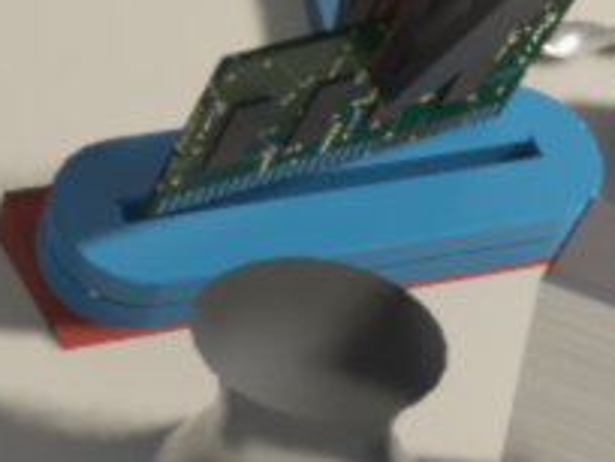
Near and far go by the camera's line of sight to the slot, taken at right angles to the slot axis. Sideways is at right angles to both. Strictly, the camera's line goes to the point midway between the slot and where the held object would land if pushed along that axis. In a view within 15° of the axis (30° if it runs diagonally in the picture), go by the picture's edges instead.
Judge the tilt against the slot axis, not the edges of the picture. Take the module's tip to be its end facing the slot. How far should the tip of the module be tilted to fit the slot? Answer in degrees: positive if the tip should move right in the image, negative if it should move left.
+5°
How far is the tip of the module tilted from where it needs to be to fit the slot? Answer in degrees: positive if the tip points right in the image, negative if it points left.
-5°
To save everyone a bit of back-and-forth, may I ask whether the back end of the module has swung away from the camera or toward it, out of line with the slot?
Away
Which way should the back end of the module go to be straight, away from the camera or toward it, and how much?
Toward the camera, 4 degrees.
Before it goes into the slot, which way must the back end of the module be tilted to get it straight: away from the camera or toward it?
The back end must be tilted 4° toward the camera.
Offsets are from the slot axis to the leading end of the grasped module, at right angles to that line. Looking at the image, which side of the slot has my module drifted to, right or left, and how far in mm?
Left, 2.0 mm
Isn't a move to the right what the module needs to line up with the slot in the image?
Yes
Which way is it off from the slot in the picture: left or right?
Left
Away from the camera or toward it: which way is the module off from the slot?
toward
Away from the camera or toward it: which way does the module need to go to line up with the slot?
away
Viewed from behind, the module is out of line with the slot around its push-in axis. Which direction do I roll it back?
Clockwise
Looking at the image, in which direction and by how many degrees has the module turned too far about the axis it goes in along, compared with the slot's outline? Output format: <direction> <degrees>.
counterclockwise 11
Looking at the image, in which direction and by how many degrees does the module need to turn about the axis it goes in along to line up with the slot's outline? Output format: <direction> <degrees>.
clockwise 11
